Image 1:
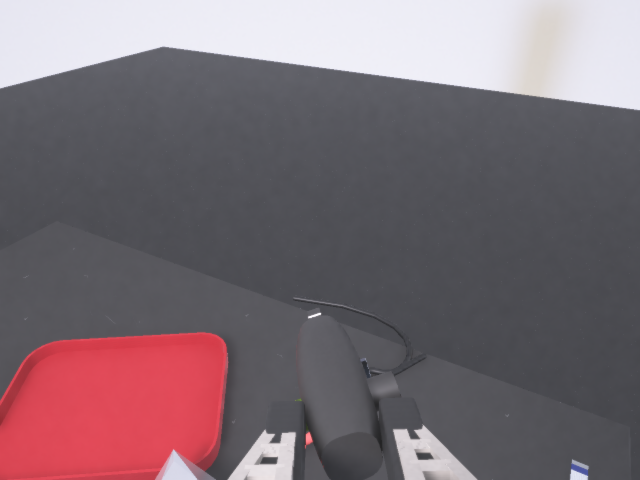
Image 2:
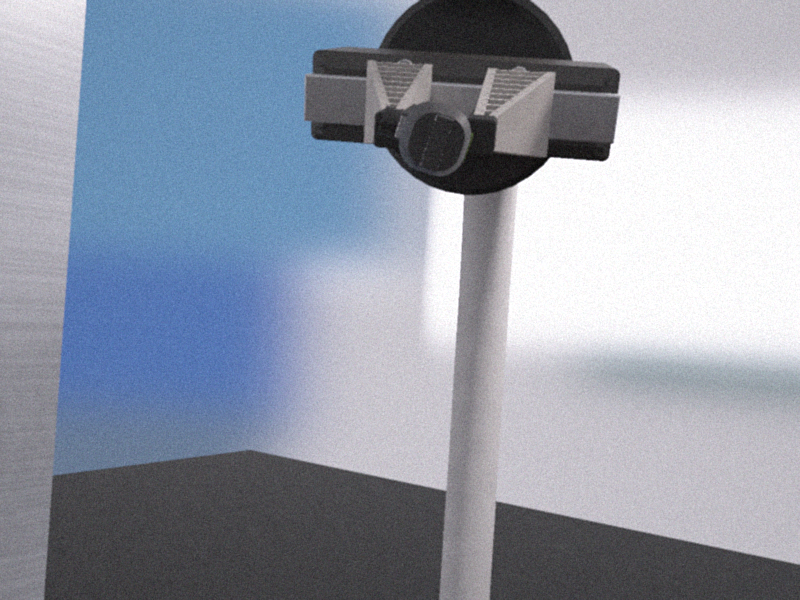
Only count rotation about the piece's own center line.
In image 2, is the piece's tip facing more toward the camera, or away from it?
Toward
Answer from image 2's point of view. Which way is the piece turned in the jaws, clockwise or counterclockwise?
Clockwise
